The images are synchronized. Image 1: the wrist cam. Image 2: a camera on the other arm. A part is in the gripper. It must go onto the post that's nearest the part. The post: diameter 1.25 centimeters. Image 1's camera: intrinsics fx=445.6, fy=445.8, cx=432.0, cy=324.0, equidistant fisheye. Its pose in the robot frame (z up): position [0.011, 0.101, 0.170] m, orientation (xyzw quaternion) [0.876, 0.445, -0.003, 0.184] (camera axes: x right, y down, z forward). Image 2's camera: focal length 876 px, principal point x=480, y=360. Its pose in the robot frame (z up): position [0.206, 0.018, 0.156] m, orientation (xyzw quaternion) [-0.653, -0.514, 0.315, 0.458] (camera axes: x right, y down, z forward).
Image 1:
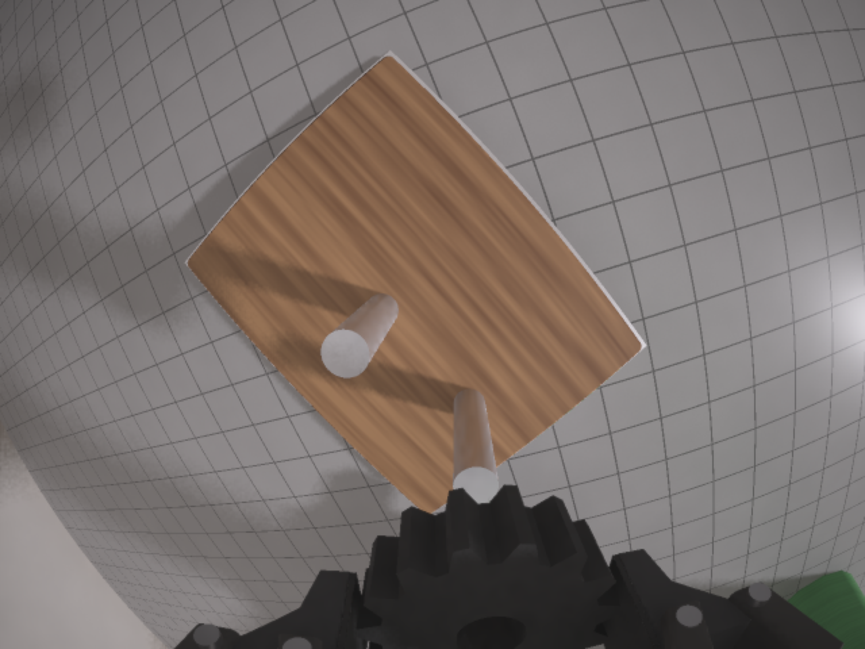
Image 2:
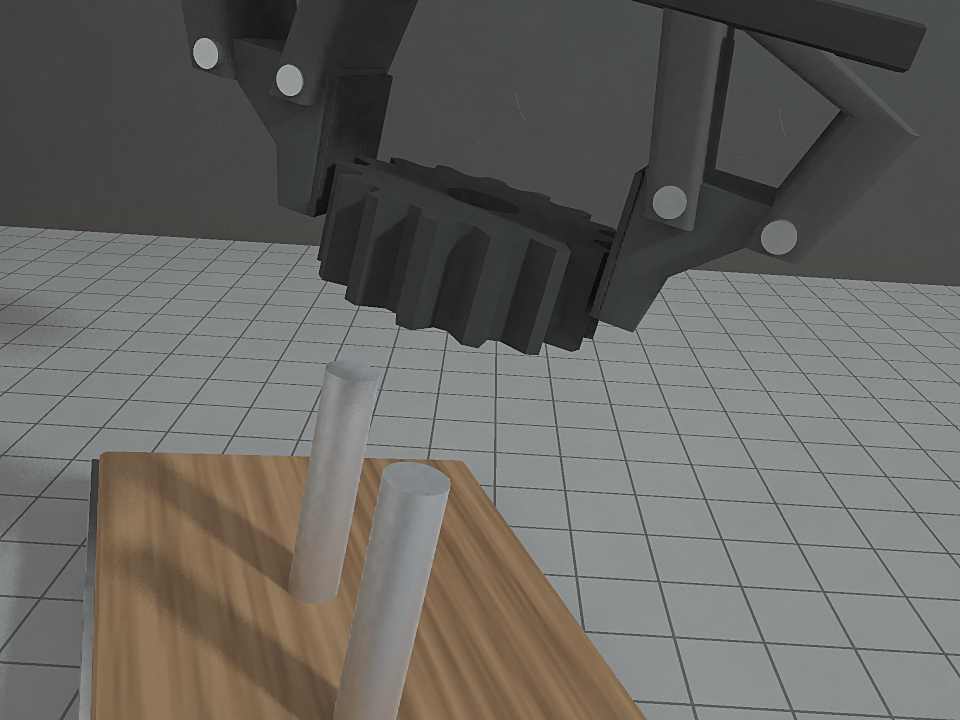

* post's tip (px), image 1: x=475, y=486
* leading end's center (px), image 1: x=482, y=576
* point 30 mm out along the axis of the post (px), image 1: x=481, y=559
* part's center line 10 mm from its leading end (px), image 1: x=487, y=612
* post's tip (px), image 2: x=416, y=478
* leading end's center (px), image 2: x=457, y=293
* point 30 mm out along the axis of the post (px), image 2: x=450, y=323
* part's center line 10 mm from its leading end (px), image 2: x=472, y=237
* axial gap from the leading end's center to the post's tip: 35 mm
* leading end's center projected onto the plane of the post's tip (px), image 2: x=417, y=478
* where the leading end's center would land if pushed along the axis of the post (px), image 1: x=476, y=486
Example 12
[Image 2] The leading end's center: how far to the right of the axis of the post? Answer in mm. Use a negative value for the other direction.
0
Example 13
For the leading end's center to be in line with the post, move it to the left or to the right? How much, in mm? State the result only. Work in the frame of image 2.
0 mm
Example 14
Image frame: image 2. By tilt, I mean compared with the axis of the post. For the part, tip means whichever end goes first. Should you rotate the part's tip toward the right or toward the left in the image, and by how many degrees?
Toward the right, 2.5°
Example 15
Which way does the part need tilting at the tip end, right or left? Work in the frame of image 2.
Right
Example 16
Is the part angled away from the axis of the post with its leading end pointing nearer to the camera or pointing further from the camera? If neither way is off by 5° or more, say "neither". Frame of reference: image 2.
neither
